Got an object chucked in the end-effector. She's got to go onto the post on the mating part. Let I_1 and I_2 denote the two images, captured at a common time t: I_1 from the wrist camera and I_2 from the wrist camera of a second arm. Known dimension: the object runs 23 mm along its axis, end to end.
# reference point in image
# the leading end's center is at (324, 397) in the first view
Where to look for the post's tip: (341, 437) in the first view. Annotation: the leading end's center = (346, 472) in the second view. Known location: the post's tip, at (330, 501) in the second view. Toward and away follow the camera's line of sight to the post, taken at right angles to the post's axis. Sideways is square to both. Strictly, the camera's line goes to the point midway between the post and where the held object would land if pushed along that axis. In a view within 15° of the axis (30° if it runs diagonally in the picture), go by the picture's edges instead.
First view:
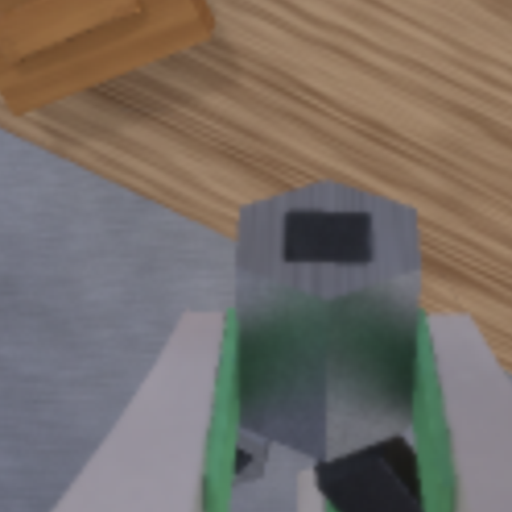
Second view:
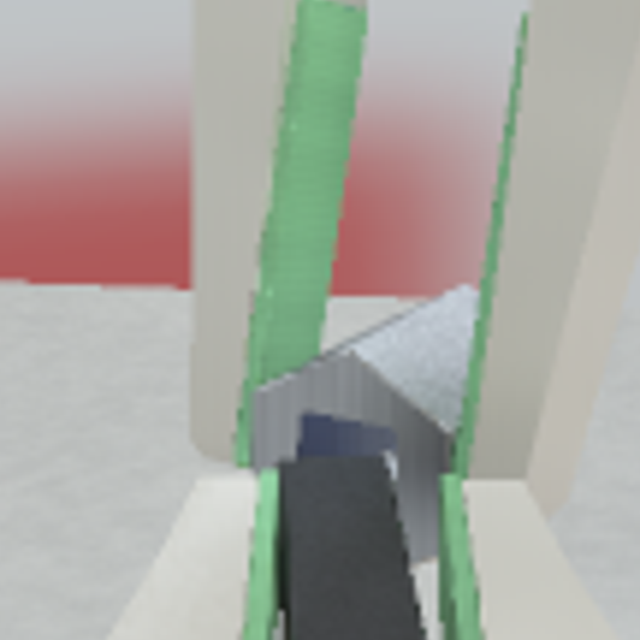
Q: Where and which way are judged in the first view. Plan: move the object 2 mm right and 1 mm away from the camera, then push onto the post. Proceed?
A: No. That move goes the wrong way. Swing the object's tail end 29° left and 14° away from the camera, pivoting on its leading end. Shift the object 2 mm left and 1 mm away from the camera. Then guide it straight on.
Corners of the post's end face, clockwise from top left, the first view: (313, 428), (367, 403), (369, 447), (313, 472)
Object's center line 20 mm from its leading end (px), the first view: (327, 259)
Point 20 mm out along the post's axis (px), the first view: (250, 327)
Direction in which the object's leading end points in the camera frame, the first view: [0.03, 0.80, 0.59]
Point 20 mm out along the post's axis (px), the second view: (319, 420)
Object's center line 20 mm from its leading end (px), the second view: (448, 407)
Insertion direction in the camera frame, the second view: [-0.03, 0.33, -0.94]
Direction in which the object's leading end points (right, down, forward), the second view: [-0.56, 0.28, -0.78]
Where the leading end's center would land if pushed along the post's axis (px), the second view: (351, 500)
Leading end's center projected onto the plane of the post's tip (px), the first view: (353, 432)
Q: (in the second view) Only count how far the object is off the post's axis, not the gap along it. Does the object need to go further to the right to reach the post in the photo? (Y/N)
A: N
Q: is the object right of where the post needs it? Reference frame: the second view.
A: yes
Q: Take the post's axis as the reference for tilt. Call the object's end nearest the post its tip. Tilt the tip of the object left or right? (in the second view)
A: Right
